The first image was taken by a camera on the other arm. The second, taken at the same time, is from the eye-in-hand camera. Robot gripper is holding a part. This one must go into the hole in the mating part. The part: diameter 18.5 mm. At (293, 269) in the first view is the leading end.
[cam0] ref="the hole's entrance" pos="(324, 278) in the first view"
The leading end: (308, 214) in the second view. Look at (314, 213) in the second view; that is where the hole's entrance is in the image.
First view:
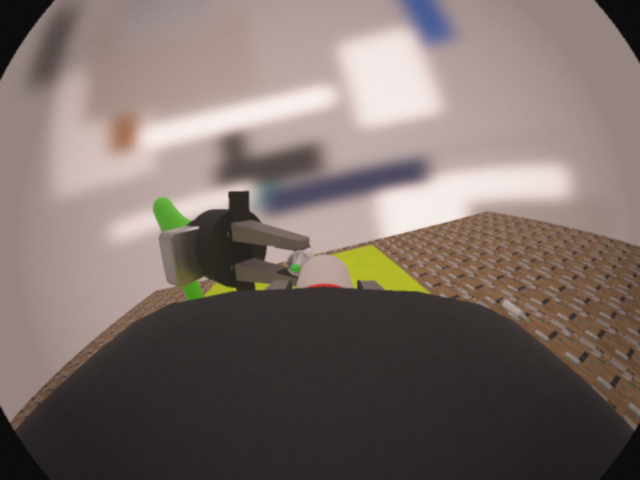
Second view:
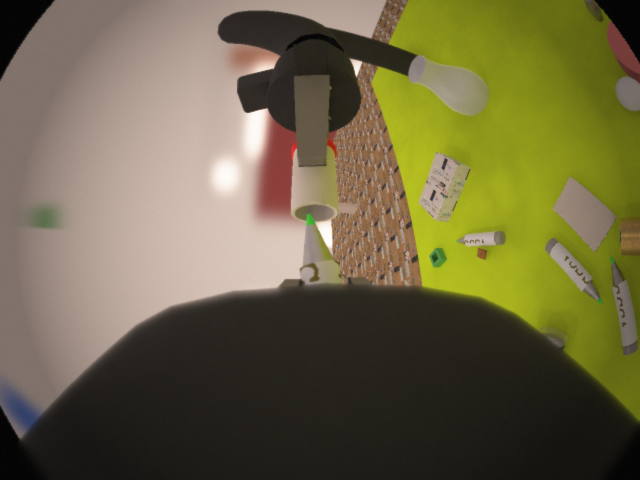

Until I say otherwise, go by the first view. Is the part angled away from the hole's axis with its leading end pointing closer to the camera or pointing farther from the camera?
Closer
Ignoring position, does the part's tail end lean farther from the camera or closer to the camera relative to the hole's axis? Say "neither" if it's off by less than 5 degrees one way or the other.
Farther
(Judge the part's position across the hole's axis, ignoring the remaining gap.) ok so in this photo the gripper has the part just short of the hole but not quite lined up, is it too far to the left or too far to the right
too far to the left
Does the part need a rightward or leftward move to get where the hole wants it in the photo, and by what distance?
Rightward, 18.6 mm
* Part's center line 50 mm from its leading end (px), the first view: (301, 259)
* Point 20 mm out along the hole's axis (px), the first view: (324, 267)
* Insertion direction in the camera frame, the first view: [0.00, 0.21, -0.98]
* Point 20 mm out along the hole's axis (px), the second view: (315, 246)
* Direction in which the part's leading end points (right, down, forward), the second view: [-0.20, -0.93, 0.31]
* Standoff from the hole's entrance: 0.90 cm
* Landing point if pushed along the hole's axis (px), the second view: (308, 198)
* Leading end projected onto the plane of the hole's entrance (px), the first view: (291, 274)
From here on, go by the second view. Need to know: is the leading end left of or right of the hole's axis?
Left
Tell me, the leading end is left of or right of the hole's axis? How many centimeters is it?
Left, 0.31 cm
